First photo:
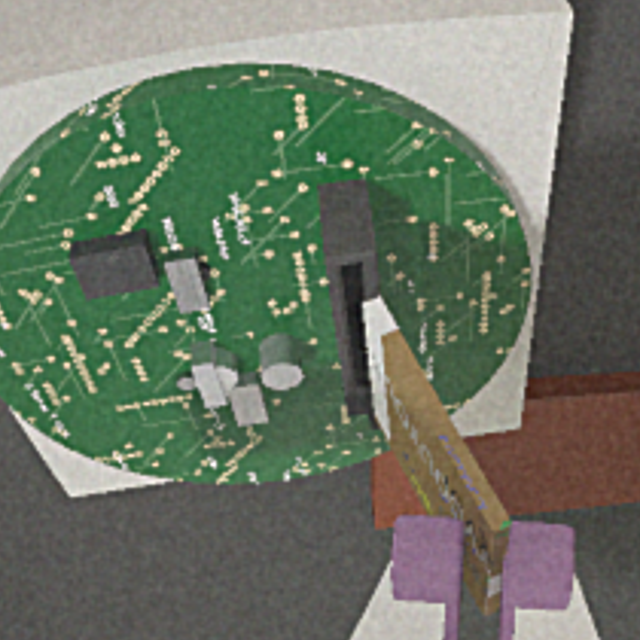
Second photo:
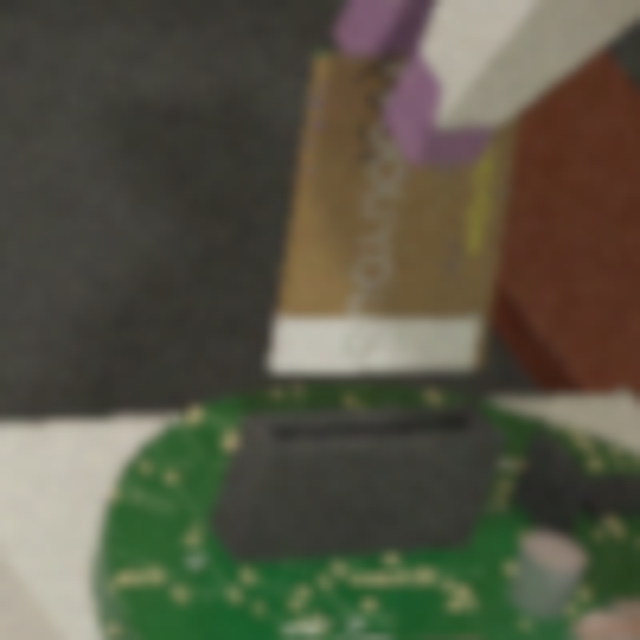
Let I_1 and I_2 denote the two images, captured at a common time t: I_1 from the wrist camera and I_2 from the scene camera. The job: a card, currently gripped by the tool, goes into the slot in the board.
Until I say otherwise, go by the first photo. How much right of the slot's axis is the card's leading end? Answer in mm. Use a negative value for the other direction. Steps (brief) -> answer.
Leading end at (376, 361), slot at (359, 332)
Gap along the axis ≈ 5.7 mm
Pushed straight in, it lands at (371, 327)
Its miss has a component of 12.6 px right
Scale that way ≈ 7.73 px/mm
Offset = 12.6 / 7.73 = 1.6 mm
Answer: 1.6
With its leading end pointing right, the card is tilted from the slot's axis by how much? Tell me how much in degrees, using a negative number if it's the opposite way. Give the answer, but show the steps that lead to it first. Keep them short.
Leading end at (376, 361)
30 mm back along its center line: (488, 560)
If it were straight, that would be at (413, 581)
The difference has a component of 77.4 px right
At about 9.2 px/mm, that's 77.4 / 9.2 = 8.4 mm
Its tail end leans asin(8.4 / 30) = 16° that way, so its leading end points left
Answer: -16
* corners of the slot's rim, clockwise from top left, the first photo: (341, 268), (362, 265), (375, 387), (357, 390)
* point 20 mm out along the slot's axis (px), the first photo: (378, 463)
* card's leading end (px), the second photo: (377, 367)
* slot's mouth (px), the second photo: (376, 424)
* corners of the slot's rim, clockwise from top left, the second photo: (267, 422), (469, 411), (482, 426), (279, 437)
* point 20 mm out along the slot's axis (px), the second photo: (431, 254)
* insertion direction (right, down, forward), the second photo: [-0.24, 0.90, 0.36]
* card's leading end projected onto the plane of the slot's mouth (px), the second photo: (361, 415)
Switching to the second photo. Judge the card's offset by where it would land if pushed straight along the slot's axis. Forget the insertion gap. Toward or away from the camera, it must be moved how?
Toward the camera
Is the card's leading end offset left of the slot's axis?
yes
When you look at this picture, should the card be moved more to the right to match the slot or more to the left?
right
